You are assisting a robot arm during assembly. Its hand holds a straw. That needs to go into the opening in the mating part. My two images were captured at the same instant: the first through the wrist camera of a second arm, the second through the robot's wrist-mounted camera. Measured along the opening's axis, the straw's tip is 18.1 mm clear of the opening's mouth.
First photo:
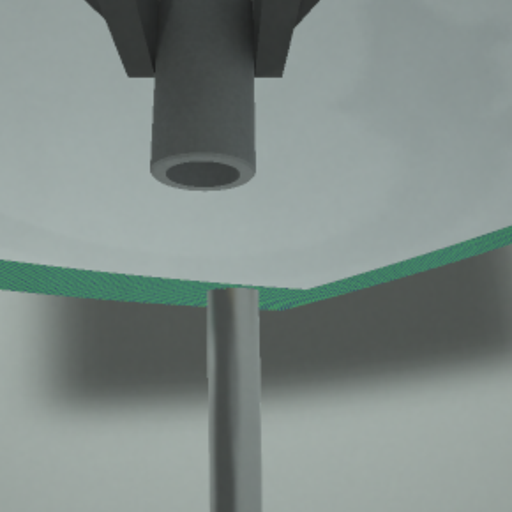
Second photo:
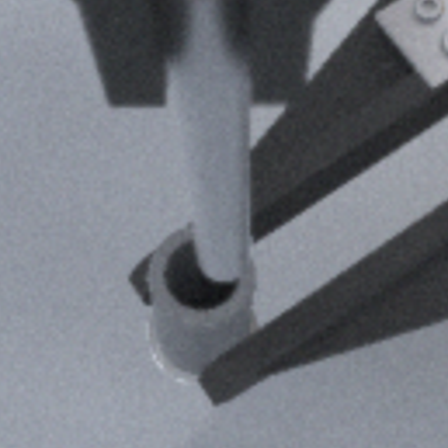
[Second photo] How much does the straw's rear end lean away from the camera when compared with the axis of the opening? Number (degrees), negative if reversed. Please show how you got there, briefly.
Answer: If it were straight, the straw would be seen about 19° from end-on
It's seen about 17° from end-on
Its rear end leans 19 - 17 = 2° towards the camera, so its tip points away from the camera
Answer: -2
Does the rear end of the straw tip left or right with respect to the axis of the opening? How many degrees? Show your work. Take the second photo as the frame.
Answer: Tip at (224, 255)
50 mm back along its center line: (213, 111)
If it were straight, that would be at (229, 93)
The difference has a component of 15.9 px left
At about 9.93 px/mm, that's 15.9 / 9.93 = 1.6 mm
Its rear end leans asin(1.6 / 50) = 2° that way, so its tip points right
Answer: 2 deg left
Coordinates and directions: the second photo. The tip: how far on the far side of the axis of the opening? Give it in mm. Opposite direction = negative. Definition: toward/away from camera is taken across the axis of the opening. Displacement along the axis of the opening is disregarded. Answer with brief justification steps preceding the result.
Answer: The second photo: tip at (224, 255), opening at (201, 274)
The first photo: tip at (232, 291), opening at (202, 174)
Let g be the gap along the axis, d the offset away from the second photo's camera, and s the offset to the right in the second photo
s ≈ 3.2 mm
In the second photo it looks 2.5 mm out along the axis: 0.31 g + 0.95 d - 0.02 s = 2.5
In the first photo it looks 16.7 mm out along the axis: 0.94 g - 0.18 d - 0.29 s = 16.7
Solving: g = 18.1 mm, d = -3.2 mm
Answer: -3.2
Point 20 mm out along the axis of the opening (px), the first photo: (201, 305)
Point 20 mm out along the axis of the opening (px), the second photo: (200, 228)
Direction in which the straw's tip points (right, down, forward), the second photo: [0.00, 0.30, 0.96]
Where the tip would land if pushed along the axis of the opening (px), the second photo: (222, 295)
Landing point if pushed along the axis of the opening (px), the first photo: (232, 173)
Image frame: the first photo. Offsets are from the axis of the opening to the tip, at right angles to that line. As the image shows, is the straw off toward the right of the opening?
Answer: Yes
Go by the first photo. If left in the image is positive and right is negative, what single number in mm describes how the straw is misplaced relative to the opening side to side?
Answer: -4.5 mm
